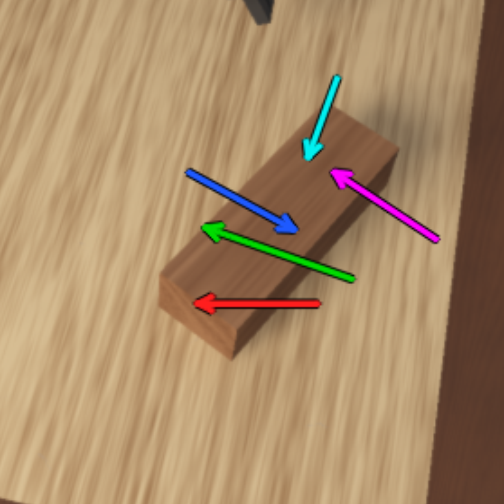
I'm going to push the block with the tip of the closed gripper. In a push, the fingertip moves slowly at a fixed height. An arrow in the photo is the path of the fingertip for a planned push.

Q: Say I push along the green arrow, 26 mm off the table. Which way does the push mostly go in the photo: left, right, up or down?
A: left

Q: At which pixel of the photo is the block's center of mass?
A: (280, 226)

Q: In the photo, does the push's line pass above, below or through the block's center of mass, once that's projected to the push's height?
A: Below it

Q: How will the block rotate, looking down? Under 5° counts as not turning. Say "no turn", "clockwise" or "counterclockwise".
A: clockwise
